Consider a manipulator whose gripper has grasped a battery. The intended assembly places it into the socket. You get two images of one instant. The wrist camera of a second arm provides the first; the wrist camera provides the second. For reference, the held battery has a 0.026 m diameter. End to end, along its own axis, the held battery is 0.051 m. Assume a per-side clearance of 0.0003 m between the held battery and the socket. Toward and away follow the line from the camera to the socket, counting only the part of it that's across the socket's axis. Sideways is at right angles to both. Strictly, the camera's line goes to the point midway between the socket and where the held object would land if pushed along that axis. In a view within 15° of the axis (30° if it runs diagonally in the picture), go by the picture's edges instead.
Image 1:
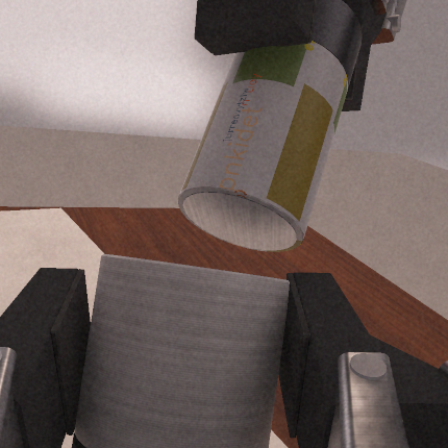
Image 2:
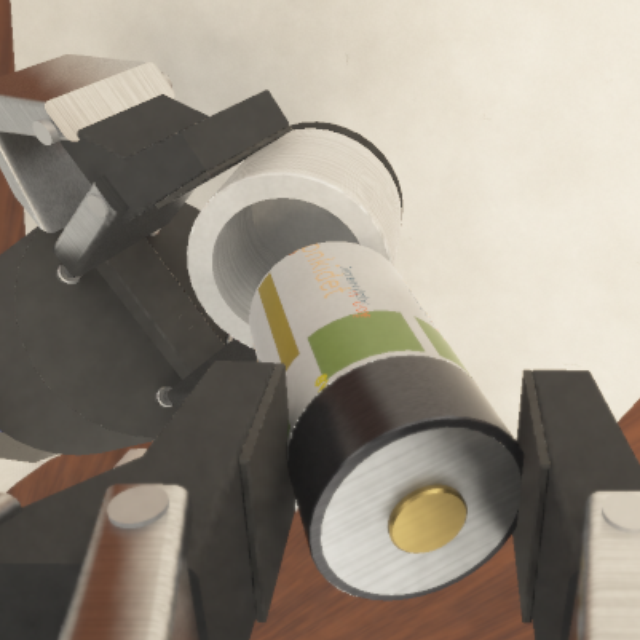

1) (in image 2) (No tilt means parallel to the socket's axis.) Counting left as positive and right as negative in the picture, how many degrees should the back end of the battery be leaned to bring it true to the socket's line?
19°

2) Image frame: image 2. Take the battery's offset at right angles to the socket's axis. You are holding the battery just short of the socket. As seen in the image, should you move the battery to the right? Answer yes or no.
No

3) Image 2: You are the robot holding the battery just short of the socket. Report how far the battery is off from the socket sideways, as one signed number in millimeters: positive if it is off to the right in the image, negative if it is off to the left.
+9 mm
